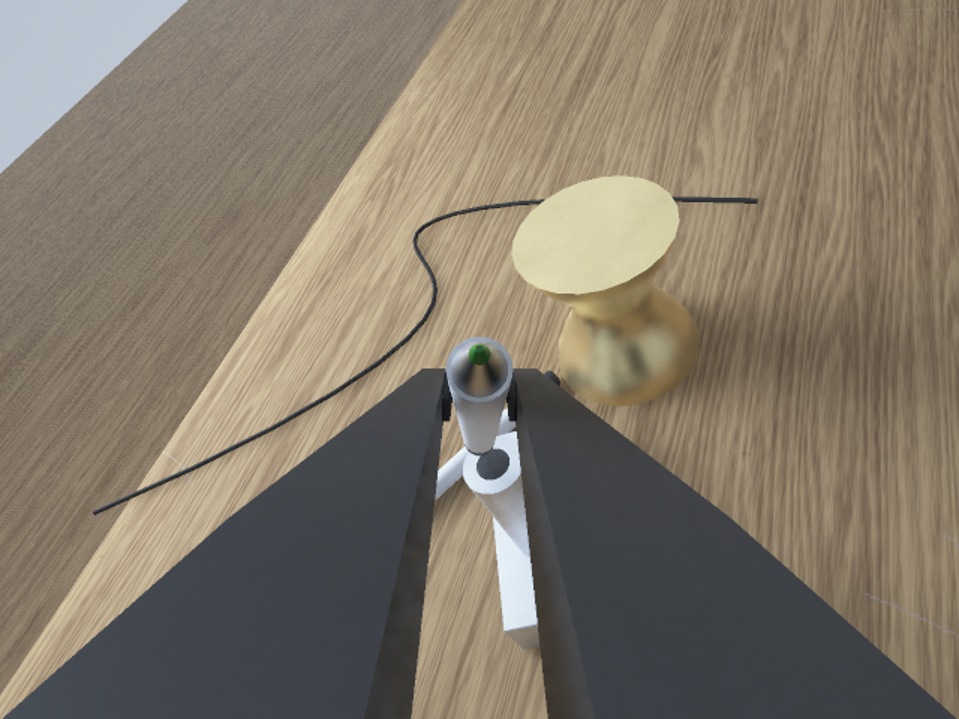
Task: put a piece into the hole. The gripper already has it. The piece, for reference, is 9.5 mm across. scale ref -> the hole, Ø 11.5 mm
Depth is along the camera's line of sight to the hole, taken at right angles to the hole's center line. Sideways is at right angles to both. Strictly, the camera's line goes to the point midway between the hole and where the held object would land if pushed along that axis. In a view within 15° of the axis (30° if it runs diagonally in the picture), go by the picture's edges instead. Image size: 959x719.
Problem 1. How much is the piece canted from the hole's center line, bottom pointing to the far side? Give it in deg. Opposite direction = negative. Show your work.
If it were straight, the piece would be seen about 38° from end-on
It's seen about 5° from end-on
Its rear end leans 38 - 5 = 33° to the near side, so its bottom points to the far side
Final answer: 33
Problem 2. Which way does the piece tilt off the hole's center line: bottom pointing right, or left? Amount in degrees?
3° left
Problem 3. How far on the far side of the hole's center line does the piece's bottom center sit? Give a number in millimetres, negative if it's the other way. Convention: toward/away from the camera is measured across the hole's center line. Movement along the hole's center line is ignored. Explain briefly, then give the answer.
Bottom at (479, 440), hole at (492, 464)
Gap along the axis ≈ 12.2 mm
Pushed straight in, it lands at (492, 459)
Its miss has a component of 3.6 px to the far side
Scale that way ≈ 2.54 px/mm
Offset = 3.6 / 2.54 = 1.4 mm
Final answer: 1.4
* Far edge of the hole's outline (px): (484, 452)
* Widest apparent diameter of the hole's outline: 36 px
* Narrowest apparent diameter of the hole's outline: 29 px
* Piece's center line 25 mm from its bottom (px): (479, 432)
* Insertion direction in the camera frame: [0.35, 0.60, 0.72]
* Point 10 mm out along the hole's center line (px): (482, 448)
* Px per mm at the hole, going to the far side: 2.6
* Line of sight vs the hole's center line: 35°
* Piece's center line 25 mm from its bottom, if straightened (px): (448, 396)
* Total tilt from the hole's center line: 33°
